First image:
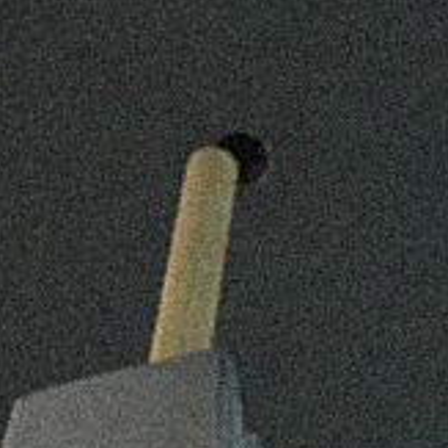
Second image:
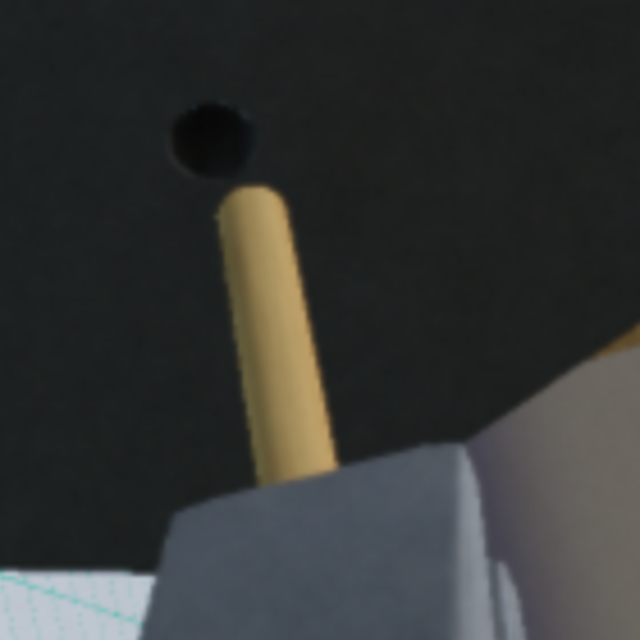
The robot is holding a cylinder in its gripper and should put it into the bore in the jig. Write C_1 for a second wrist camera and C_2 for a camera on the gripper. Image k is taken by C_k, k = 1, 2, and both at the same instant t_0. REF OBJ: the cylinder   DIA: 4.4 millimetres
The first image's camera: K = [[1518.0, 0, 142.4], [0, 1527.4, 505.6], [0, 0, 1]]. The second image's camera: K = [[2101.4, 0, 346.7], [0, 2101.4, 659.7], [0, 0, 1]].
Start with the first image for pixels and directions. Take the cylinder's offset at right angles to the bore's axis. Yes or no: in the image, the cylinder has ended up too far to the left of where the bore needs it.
Yes
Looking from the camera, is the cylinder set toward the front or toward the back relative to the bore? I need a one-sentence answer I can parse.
It is set toward the front.
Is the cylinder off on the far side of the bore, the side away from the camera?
No
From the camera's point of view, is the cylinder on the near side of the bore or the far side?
The near side.
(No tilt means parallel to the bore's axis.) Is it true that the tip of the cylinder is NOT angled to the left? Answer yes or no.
yes
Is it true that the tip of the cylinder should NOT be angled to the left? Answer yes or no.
no
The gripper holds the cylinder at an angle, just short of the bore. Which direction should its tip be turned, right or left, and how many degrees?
Left, 4 degrees
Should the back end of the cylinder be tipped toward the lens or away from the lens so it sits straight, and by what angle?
Toward the lens, 3°
